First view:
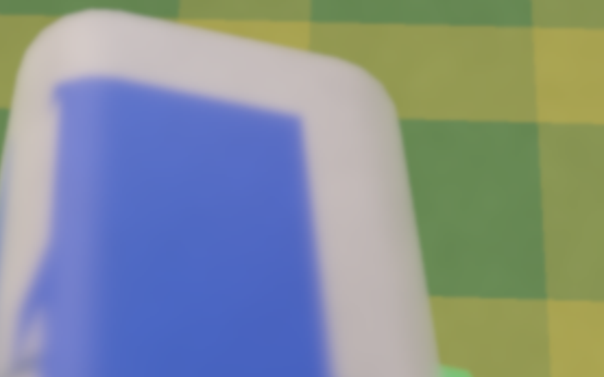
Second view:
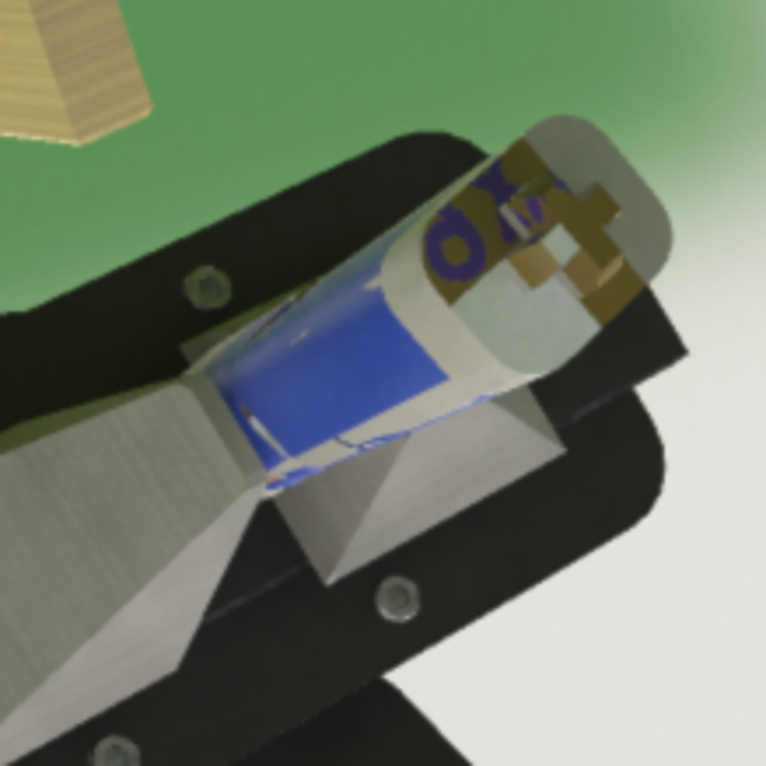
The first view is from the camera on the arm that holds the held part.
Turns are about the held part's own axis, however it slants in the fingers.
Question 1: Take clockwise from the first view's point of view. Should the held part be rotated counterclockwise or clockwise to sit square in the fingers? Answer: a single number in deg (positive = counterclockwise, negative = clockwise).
13.5

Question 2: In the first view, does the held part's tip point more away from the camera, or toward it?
Away

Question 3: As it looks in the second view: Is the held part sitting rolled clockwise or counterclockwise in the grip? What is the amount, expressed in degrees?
Counterclockwise, 13.5°
